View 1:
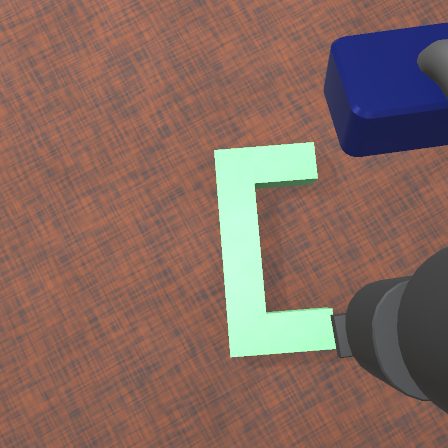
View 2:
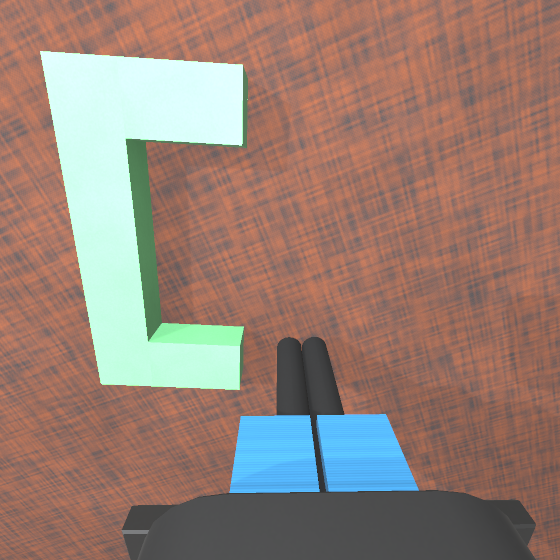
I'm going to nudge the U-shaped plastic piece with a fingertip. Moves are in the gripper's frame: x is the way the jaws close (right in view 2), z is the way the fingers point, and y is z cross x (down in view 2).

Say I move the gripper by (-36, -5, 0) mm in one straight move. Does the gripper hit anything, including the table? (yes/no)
yes

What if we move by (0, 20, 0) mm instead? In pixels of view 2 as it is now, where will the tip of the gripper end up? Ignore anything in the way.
(300, 384)

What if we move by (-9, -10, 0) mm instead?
(282, 331)
